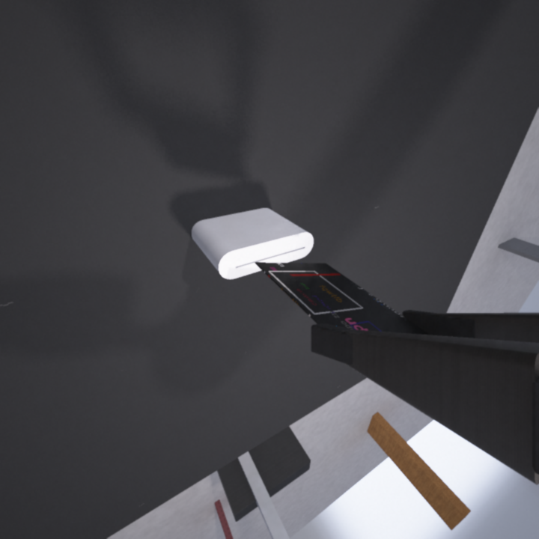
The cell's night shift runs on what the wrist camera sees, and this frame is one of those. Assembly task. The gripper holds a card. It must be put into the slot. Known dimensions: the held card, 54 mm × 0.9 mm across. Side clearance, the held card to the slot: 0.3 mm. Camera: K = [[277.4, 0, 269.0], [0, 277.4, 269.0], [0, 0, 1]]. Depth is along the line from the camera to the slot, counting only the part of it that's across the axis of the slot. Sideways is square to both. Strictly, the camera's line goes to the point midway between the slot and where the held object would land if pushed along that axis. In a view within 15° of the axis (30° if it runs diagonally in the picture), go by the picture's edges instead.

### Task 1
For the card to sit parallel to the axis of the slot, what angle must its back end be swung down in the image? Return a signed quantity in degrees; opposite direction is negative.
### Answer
0.0
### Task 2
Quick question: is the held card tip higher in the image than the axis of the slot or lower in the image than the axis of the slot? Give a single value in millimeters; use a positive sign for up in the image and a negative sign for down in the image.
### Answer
5.4
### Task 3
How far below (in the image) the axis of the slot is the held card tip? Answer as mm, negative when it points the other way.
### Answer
-5.4
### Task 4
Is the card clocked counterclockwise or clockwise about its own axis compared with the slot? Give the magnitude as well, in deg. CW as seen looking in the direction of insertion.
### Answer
clockwise, 17.6°
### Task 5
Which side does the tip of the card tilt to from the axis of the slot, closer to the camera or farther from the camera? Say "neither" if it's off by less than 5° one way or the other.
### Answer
neither
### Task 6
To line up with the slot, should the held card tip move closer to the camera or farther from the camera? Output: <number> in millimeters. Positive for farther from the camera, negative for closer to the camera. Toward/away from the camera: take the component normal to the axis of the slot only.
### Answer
6.6
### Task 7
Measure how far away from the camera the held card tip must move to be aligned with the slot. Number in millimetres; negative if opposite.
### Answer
6.6
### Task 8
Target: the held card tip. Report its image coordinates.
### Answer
(293, 263)
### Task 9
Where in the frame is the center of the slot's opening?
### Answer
(272, 256)
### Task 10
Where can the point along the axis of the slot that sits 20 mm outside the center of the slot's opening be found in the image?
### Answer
(288, 270)
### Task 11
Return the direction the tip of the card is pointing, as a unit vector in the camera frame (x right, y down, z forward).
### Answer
[-0.50, -0.47, 0.73]
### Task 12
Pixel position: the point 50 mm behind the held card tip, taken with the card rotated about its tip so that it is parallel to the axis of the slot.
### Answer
(354, 311)
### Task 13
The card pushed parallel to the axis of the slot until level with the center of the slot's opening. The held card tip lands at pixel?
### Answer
(271, 245)
